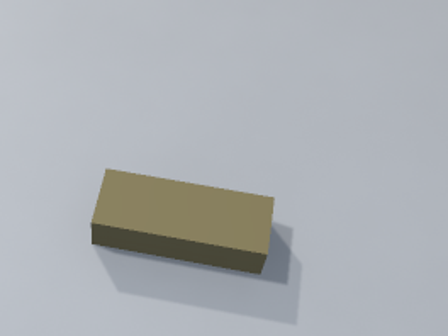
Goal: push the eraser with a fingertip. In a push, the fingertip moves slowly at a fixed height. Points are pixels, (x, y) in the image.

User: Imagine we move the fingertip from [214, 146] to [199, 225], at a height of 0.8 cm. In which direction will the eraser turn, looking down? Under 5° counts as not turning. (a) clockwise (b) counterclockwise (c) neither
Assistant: a
